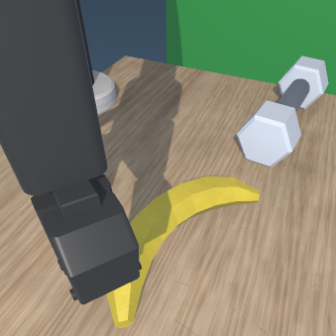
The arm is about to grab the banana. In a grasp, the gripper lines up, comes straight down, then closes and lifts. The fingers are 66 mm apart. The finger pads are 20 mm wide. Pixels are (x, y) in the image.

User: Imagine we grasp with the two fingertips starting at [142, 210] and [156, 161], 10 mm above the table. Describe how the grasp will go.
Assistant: A finger hits the banana on the way in.
